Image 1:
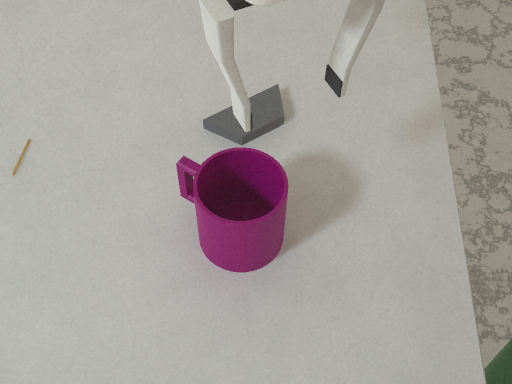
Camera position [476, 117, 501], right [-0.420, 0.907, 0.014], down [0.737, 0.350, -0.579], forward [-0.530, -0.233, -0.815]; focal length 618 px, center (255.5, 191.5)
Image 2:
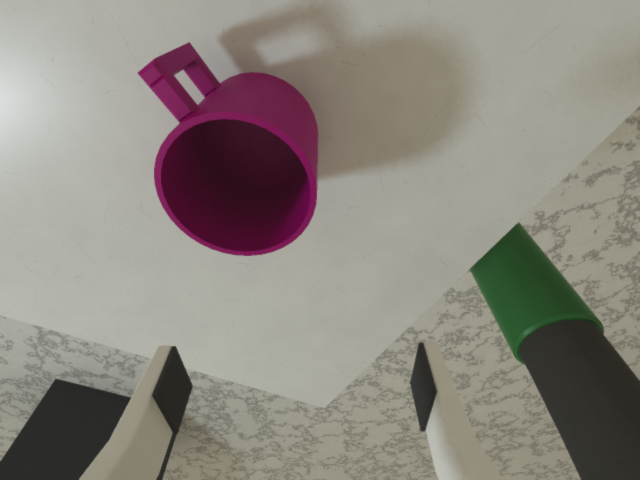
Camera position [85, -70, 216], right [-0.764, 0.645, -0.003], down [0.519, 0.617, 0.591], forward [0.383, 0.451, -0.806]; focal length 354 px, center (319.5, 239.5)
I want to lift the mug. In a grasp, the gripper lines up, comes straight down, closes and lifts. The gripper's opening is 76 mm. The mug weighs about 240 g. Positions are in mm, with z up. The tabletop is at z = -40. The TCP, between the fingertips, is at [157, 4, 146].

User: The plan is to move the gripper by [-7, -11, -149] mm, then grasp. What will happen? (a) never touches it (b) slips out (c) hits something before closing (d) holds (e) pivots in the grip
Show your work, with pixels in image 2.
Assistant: Open fingertips: [248, 152] and [365, 149]
Their height above the table: 37 mm
Way in: clear.
The fingers overlap it by 51 mm from their tips.
Width at the pads: 5 mm
Once gripped, the pads press on it about 5° from head-on.
Weight: about 240 g
Center of mass: [246, 148], 44 mm horizontally from the middle of where it's gripped
The pads can hold that.
Answer: d
